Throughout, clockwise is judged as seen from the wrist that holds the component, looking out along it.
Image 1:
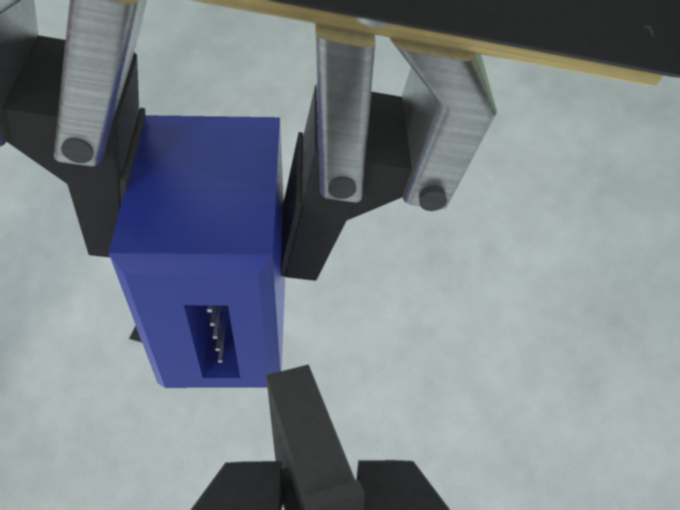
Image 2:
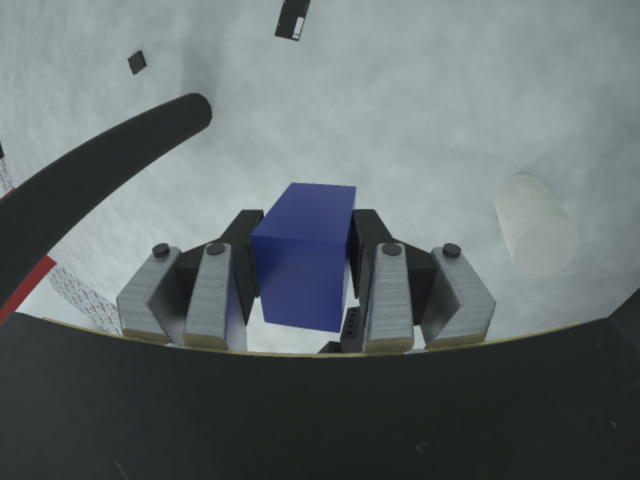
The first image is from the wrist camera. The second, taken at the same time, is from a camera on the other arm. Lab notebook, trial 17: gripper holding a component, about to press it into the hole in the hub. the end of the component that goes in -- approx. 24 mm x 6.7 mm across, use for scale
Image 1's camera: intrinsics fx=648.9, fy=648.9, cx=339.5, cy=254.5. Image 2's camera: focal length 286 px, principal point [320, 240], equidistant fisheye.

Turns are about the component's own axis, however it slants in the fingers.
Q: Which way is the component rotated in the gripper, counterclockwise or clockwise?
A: counterclockwise
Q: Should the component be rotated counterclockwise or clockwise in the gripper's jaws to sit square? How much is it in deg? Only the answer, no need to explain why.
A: clockwise, 2 degrees
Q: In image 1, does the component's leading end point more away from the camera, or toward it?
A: away
